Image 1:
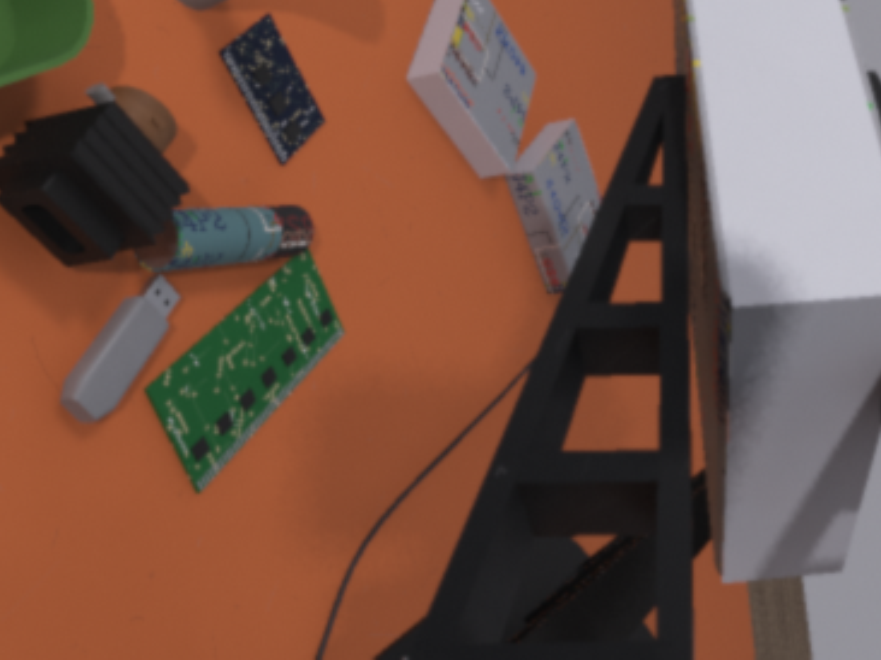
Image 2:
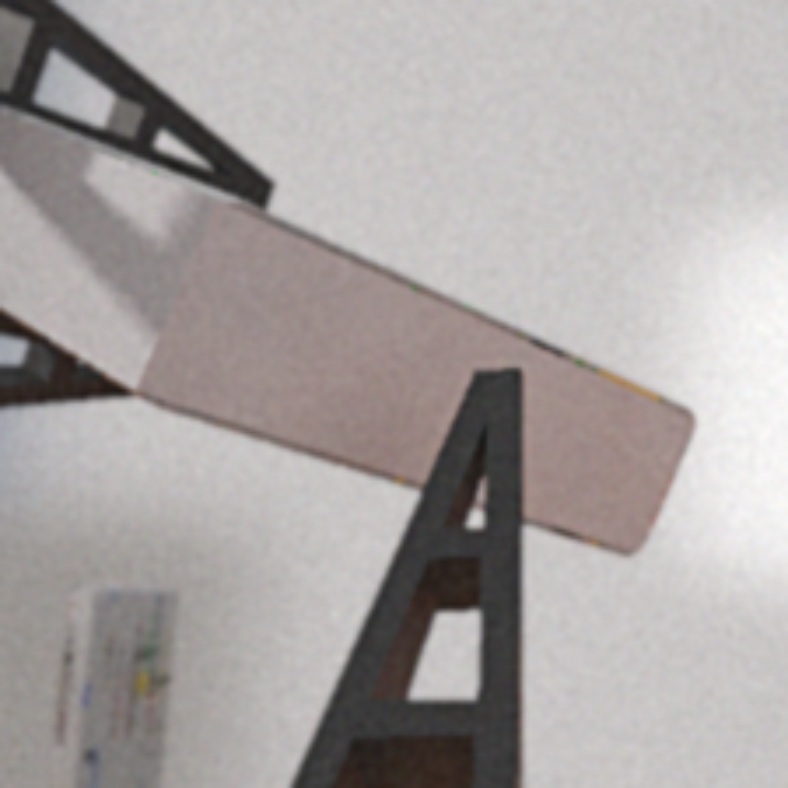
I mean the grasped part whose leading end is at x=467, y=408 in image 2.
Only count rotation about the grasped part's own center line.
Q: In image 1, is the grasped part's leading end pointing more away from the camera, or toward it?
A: away
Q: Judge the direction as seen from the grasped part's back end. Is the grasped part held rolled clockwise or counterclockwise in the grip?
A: counterclockwise
